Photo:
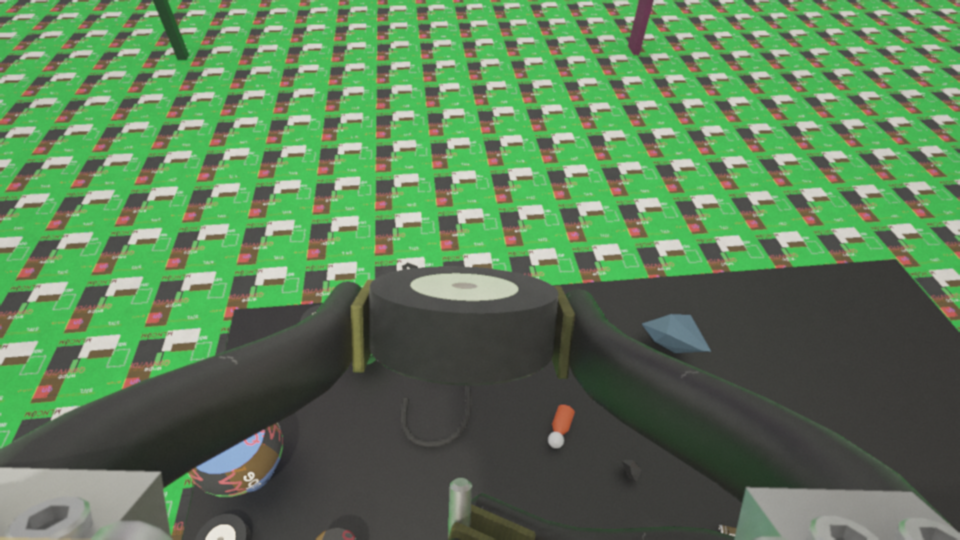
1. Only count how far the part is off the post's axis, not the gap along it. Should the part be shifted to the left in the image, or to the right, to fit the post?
It should be shifted to the right.
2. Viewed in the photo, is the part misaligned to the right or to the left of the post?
Left
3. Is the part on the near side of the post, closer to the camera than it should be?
No
